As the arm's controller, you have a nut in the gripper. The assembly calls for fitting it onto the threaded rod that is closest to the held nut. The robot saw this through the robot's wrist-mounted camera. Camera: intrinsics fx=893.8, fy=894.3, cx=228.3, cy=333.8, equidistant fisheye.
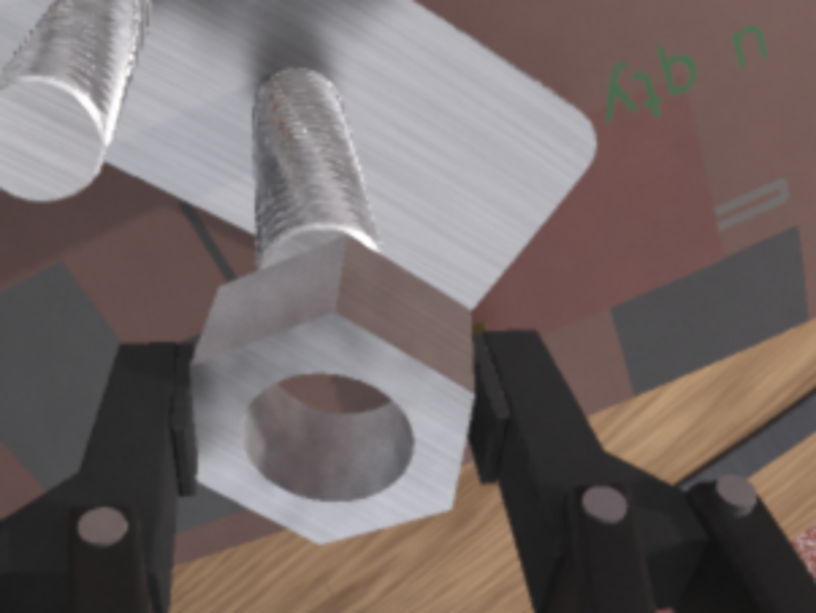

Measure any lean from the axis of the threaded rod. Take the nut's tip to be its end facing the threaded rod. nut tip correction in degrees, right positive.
-10
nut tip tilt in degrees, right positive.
10
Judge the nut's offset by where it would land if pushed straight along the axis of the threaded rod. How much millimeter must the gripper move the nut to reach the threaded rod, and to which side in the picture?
1.1 mm to the left
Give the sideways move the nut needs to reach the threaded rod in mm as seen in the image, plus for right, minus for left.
-1.1 mm
